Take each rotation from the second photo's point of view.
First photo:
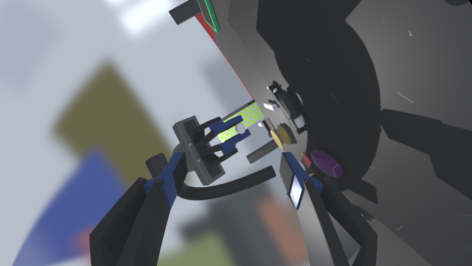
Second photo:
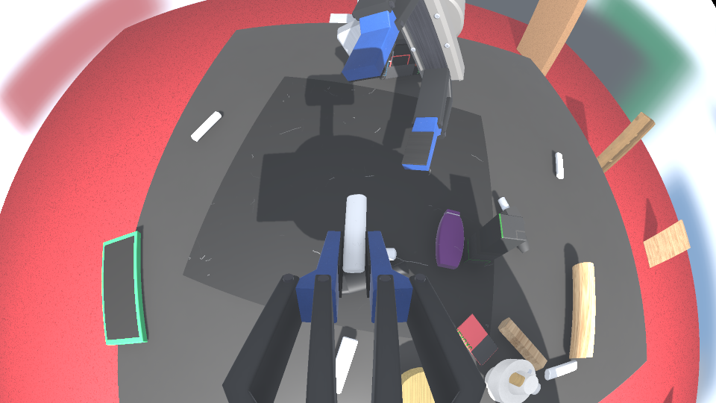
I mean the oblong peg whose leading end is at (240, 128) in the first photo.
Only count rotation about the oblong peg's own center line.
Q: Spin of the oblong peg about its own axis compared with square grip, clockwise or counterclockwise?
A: Counterclockwise
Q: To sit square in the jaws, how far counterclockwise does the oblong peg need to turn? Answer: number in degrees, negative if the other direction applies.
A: -17.1
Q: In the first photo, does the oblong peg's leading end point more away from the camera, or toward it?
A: Toward
